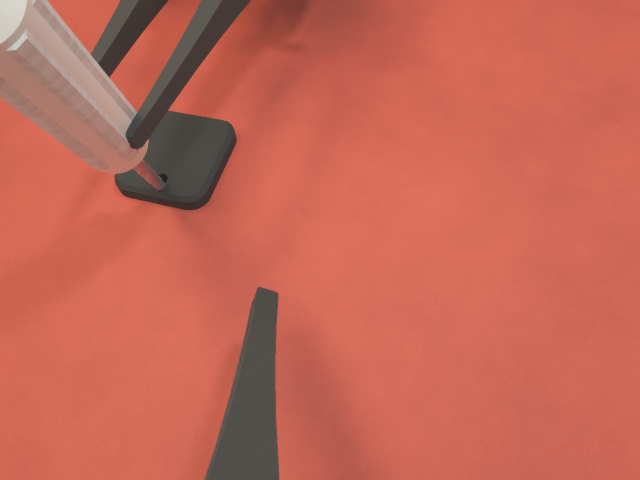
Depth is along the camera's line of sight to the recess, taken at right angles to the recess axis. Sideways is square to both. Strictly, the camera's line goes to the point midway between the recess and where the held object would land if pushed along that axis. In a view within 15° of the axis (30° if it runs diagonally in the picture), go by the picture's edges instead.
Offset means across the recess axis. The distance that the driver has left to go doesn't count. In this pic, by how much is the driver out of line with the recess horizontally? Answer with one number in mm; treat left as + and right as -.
+2 mm
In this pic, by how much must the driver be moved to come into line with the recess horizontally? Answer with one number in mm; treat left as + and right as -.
-2 mm
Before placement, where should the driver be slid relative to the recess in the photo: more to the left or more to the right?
It should be slid more to the right.
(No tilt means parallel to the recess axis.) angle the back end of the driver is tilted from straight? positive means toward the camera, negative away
+20°
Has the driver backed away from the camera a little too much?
No
